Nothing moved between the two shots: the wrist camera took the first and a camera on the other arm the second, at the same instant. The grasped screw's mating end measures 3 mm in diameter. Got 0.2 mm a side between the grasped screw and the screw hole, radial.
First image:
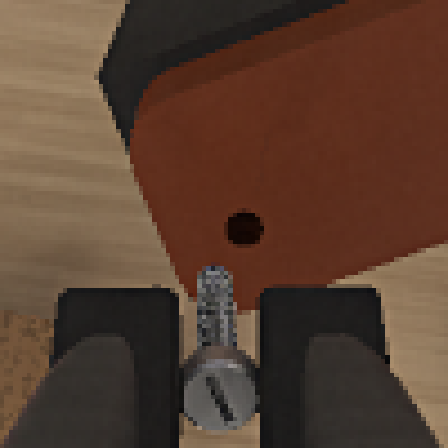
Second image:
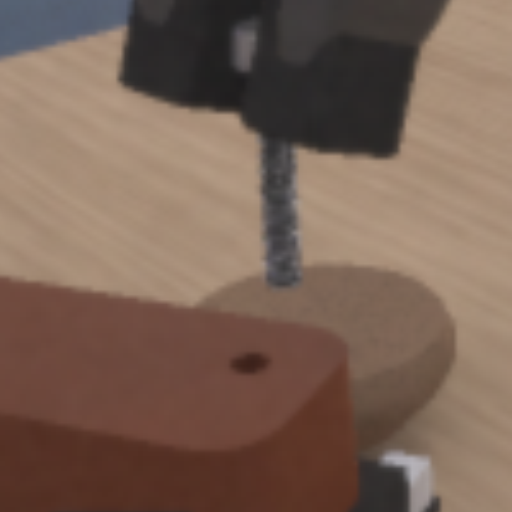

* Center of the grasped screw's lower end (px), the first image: (214,280)
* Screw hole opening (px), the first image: (244,229)
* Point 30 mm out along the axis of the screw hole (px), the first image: (253,365)
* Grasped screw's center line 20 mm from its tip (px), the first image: (219,397)
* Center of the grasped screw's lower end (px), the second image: (283,283)
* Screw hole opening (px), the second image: (249,363)
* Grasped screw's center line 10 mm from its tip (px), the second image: (277,160)
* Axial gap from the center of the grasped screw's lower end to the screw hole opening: 7.0 mm
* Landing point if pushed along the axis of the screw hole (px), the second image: (291,363)
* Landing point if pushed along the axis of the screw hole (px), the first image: (214,253)
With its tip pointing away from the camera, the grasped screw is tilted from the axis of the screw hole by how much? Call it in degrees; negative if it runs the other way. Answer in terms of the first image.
-4
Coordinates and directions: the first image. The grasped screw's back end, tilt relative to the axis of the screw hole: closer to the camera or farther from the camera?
Farther
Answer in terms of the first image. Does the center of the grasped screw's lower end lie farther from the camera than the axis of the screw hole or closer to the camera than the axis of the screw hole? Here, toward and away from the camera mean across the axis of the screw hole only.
Farther
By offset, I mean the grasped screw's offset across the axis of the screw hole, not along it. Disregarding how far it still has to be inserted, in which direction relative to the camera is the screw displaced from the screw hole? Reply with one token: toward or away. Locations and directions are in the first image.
away
